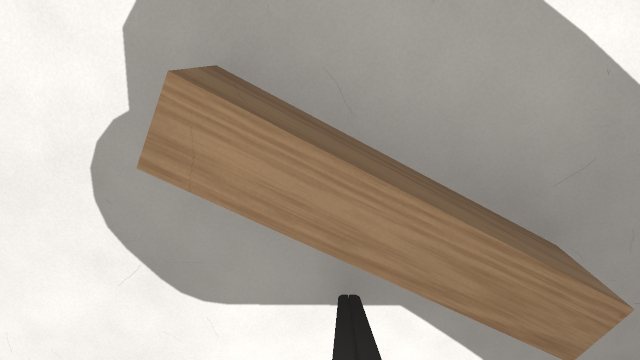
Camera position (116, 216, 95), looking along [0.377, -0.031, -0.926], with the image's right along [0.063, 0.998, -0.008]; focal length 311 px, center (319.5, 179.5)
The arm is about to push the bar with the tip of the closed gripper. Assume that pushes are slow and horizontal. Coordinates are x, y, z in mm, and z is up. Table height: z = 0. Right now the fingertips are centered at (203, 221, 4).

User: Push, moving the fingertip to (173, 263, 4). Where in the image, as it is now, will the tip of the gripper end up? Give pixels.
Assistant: (472, 226)

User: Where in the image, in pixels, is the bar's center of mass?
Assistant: (395, 215)

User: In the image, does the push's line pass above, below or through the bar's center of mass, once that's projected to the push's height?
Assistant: Below it

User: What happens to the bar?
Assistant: It slides, and turns counterclockwise by about 20° (seen from above).

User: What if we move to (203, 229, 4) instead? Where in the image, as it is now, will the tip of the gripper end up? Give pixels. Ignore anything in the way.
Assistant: (369, 300)

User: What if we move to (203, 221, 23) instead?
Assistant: (353, 344)
